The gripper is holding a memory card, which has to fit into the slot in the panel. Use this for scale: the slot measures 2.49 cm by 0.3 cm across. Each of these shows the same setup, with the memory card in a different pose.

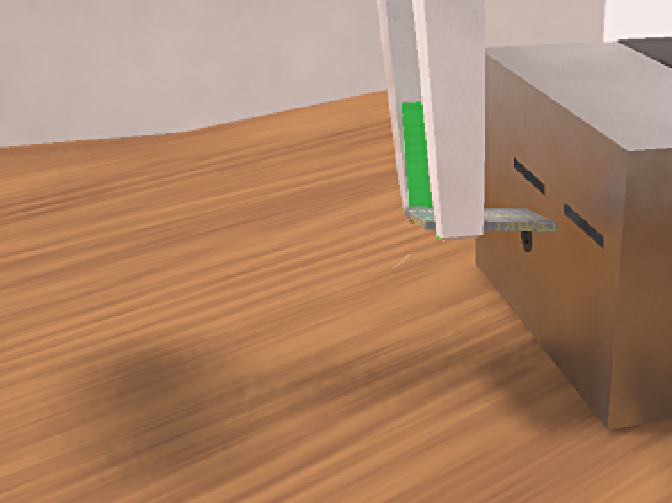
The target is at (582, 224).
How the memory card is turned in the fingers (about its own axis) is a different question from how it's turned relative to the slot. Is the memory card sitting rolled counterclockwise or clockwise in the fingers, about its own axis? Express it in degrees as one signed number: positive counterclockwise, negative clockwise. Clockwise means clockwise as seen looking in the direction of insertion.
0
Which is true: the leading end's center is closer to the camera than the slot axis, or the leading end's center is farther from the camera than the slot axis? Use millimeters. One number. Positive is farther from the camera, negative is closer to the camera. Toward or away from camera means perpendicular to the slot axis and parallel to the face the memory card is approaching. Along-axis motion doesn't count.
4.7
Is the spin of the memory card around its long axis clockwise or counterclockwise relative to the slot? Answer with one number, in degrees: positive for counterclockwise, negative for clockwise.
12
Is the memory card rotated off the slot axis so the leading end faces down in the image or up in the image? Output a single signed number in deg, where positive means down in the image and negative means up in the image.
6

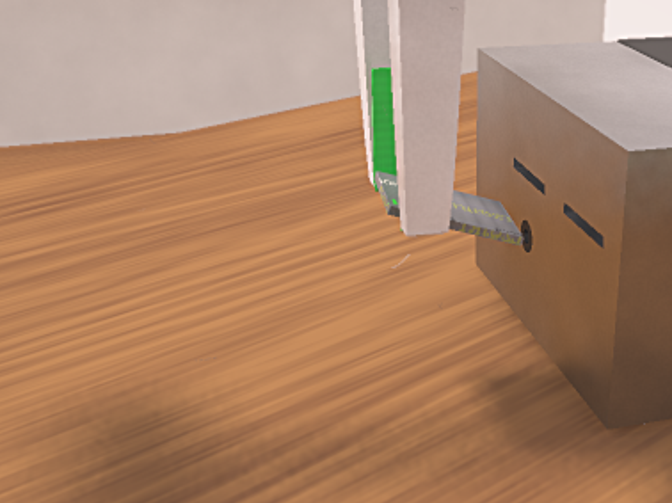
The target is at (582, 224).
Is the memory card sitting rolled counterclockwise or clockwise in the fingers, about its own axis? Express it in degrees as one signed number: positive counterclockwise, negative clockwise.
-1
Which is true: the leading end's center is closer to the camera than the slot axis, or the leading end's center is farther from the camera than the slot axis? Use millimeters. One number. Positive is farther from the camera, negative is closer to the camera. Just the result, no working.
-0.8
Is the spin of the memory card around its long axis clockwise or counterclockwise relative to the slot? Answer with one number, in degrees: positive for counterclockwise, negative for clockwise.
-1
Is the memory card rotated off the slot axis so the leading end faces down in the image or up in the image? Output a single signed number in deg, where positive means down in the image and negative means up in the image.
18

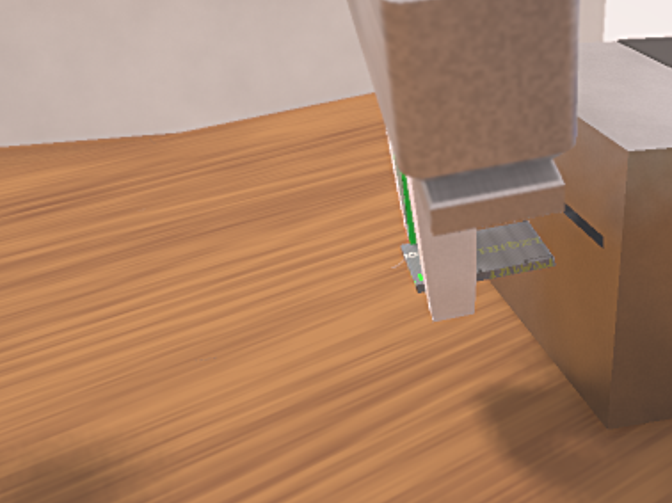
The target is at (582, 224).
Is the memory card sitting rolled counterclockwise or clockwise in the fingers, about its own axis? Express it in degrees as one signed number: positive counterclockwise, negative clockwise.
19
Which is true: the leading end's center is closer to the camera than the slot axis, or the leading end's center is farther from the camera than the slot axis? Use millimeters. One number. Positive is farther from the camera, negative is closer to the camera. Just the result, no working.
-4.3
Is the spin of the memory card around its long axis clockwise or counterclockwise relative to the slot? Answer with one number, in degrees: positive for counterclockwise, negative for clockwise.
1
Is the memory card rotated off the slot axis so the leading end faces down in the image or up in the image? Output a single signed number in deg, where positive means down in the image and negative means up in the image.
-5

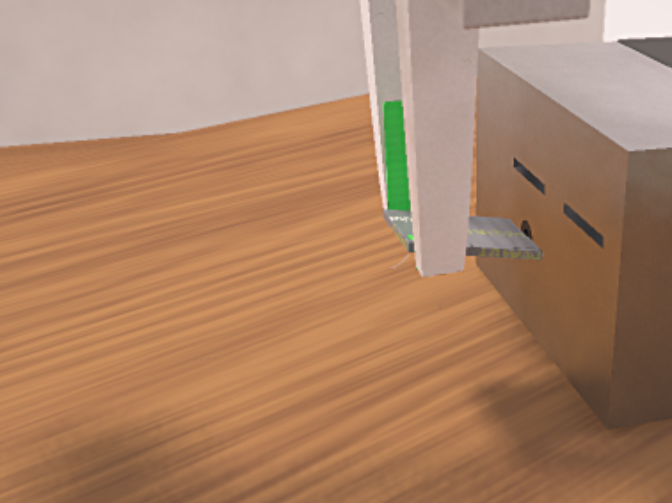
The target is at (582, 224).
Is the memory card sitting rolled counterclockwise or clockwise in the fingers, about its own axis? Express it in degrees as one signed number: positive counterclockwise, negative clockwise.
7
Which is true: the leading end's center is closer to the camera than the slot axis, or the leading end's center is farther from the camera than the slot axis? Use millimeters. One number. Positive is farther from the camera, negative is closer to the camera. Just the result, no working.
-1.8
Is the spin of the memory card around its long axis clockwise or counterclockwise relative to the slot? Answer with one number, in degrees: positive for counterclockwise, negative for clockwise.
2
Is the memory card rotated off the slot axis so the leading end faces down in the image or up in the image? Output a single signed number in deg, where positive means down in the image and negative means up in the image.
9

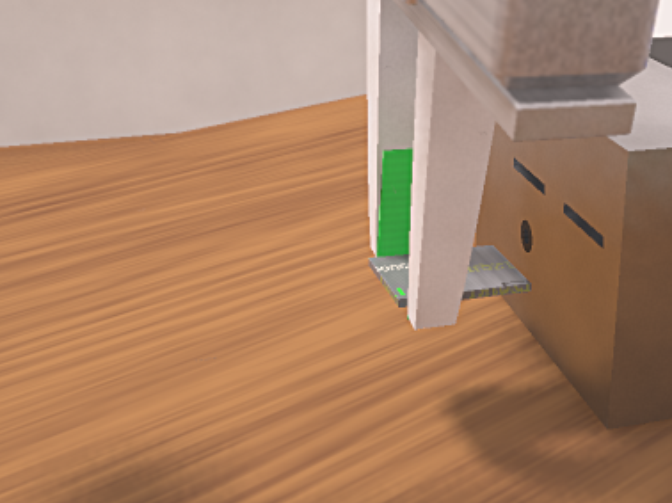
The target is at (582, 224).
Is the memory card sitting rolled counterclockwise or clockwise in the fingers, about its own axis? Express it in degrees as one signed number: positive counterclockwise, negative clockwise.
9
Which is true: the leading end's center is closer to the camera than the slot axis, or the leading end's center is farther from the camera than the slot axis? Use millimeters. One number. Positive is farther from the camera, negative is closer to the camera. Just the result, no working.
1.5
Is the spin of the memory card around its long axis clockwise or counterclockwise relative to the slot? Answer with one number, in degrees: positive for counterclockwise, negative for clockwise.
-1
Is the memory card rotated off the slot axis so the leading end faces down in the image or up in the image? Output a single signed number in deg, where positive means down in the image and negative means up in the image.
0

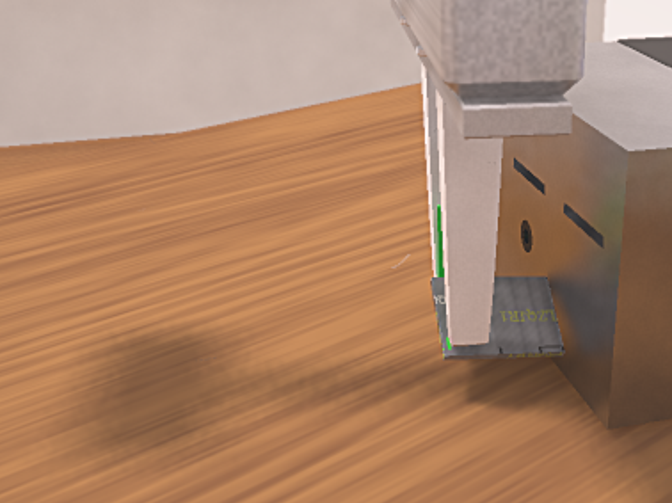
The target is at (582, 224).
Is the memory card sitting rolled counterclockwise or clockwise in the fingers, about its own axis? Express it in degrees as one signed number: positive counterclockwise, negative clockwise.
-31
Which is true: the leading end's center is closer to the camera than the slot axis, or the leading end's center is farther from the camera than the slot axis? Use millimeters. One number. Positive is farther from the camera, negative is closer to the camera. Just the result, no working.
23.5
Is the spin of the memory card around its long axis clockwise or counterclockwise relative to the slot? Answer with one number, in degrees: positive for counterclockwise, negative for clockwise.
-31
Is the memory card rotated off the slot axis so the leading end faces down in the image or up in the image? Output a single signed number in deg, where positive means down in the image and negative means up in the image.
6

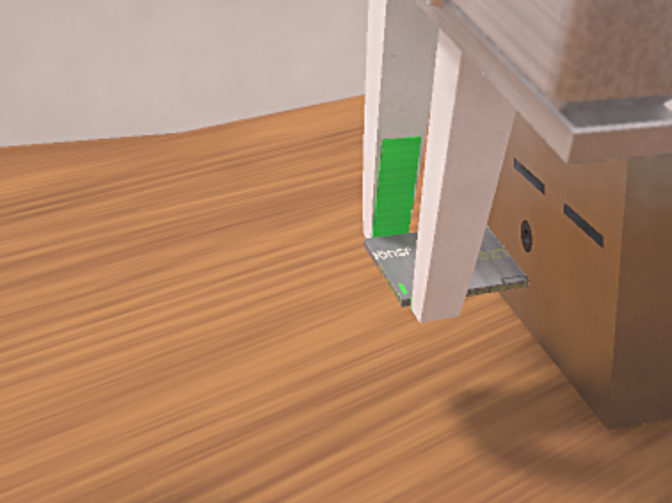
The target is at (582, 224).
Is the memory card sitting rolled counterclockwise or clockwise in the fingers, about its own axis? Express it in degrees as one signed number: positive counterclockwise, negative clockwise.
0
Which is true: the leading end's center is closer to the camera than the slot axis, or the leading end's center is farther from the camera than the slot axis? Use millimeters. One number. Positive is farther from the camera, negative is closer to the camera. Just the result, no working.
2.5
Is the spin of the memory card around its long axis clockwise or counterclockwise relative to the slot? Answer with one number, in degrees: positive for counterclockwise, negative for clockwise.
-14
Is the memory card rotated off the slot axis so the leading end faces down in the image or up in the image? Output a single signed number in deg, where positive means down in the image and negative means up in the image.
-2

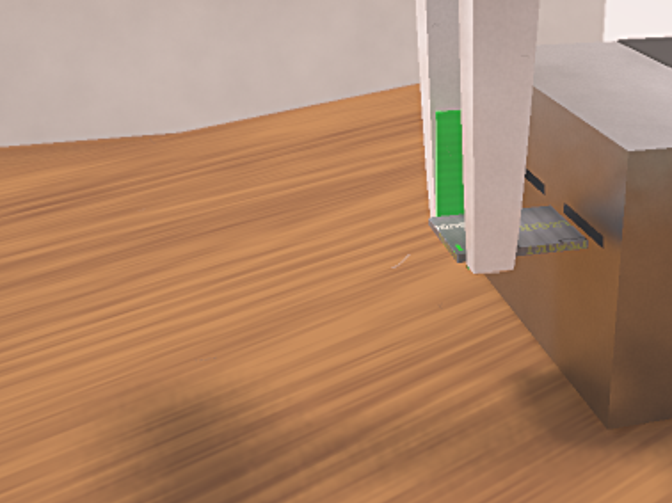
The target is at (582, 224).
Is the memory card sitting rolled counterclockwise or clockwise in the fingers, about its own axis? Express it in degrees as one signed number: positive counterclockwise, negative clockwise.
0
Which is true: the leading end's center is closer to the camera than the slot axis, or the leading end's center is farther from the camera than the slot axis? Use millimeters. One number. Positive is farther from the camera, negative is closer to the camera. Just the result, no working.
0.0
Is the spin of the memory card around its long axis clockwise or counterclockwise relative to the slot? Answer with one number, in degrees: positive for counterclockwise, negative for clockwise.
0
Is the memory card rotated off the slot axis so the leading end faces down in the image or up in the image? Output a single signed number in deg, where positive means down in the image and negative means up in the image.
0
